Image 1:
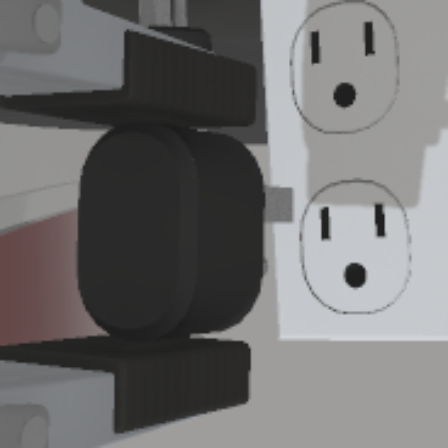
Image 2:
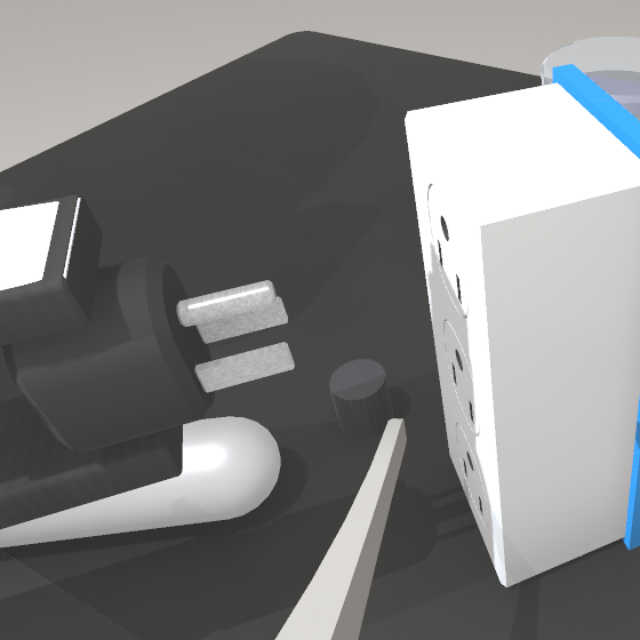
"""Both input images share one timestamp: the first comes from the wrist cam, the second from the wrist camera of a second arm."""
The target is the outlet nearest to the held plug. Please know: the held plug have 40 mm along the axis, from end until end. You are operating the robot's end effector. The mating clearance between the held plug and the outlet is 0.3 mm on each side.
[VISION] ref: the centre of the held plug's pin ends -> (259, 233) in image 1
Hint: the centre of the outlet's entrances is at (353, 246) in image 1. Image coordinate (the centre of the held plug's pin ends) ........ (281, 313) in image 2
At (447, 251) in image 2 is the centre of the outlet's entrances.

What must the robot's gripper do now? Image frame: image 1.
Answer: Swing the held plug's tail end 3° away from the camera, pivoting on its tip. Twist it 4° counterclockwise, as seen from its tail end. Shift the held plug 3.4 mm down in the image and 1.3 mm towards the camera. Then slide it straight in.
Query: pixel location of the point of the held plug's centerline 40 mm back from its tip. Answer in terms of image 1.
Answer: (129, 230)
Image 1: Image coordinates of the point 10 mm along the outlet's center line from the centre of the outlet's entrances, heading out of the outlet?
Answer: (330, 248)
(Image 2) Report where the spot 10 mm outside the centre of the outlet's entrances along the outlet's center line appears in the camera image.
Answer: (399, 264)
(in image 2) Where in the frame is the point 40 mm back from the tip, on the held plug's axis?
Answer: (47, 372)
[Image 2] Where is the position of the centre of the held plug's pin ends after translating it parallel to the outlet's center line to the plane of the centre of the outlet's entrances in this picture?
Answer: (450, 268)
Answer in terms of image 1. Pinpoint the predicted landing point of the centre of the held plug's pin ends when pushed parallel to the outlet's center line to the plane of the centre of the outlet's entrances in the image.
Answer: (347, 230)
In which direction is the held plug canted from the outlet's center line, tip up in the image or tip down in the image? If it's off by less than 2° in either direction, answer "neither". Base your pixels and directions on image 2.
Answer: neither
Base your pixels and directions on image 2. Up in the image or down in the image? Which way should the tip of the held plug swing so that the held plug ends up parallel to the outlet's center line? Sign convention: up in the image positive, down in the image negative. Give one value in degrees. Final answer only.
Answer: +1
